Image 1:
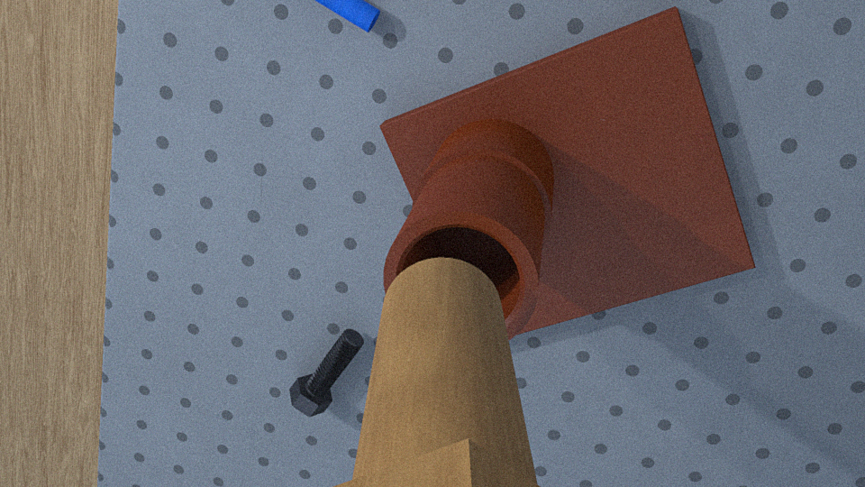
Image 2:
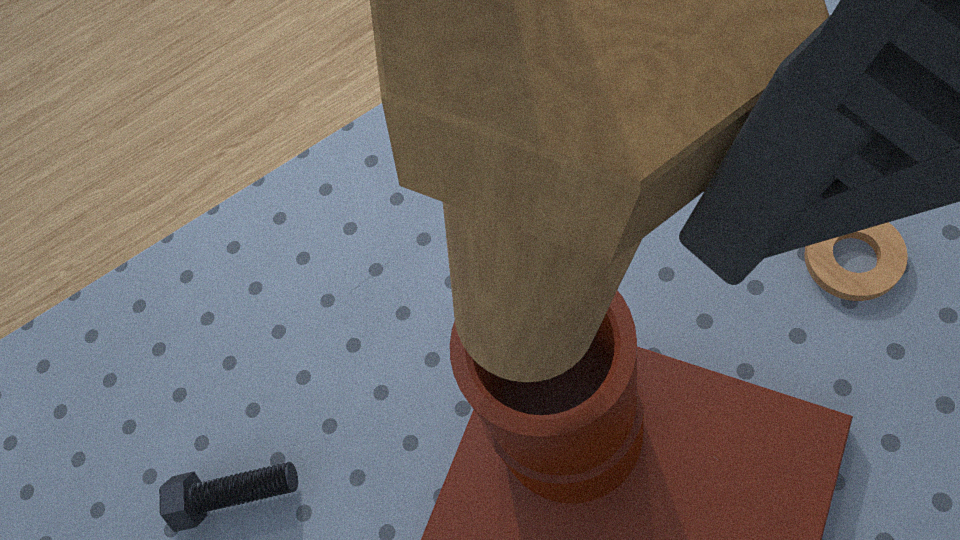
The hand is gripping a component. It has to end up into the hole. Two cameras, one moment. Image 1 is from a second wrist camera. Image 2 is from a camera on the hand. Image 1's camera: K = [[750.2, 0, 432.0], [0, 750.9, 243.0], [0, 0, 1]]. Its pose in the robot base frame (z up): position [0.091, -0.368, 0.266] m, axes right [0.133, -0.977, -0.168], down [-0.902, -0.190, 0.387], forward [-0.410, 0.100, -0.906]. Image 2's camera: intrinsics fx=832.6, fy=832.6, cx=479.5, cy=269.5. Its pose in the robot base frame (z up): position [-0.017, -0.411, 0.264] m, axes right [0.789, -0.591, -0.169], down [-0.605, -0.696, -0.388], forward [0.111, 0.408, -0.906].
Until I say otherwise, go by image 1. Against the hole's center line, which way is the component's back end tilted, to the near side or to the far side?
near side
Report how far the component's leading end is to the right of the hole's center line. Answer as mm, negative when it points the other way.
-1.9
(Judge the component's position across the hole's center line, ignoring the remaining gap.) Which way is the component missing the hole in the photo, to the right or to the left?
It's missing it to the left.
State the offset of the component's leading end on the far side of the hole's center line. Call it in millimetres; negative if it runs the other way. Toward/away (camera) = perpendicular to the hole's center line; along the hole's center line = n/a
0.5
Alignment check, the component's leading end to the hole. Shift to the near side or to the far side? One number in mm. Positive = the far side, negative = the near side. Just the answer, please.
-0.5
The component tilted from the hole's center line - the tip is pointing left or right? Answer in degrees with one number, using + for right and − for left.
-8
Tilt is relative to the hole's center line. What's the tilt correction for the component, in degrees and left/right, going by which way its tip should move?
8° right
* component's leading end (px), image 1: [442, 313]
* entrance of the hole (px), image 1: [459, 284]
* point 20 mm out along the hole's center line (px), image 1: [447, 323]
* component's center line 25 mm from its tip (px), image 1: [442, 364]
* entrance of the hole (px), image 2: [541, 342]
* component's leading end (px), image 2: [526, 311]
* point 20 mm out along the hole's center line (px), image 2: [530, 310]
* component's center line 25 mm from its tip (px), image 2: [533, 267]
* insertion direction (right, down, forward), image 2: [0.17, 0.39, 0.91]
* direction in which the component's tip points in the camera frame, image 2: [0.00, 0.34, 0.94]
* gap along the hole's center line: 15.9 mm
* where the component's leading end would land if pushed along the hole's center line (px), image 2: [534, 336]
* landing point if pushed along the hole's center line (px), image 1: [451, 284]
